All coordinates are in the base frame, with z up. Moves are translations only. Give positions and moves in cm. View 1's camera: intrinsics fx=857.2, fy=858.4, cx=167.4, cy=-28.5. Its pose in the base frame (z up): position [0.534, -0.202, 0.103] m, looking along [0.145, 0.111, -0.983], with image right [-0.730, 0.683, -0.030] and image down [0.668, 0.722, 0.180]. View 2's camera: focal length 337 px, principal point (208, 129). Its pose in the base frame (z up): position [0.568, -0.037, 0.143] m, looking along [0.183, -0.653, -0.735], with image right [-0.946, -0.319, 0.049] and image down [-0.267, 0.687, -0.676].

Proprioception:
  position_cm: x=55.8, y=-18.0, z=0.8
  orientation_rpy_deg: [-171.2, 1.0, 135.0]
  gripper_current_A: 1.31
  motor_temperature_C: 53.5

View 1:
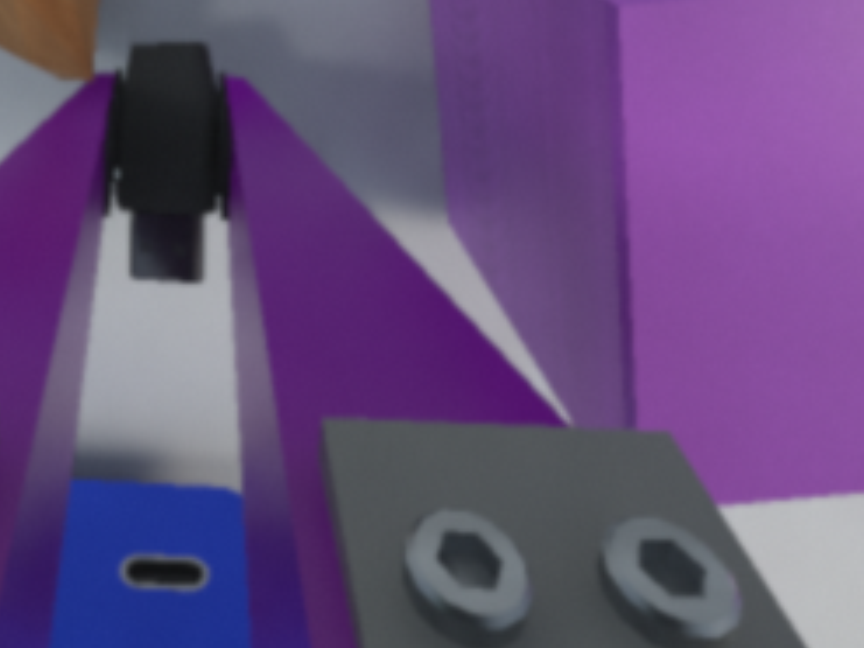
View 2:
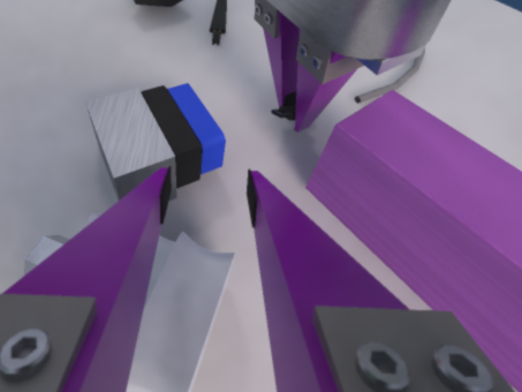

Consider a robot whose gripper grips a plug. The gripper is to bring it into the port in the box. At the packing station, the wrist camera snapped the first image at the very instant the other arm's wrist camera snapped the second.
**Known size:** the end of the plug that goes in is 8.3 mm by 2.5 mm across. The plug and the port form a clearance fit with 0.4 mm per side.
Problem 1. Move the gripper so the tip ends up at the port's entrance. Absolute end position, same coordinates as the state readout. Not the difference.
x=58.3, y=-15.3, z=0.7
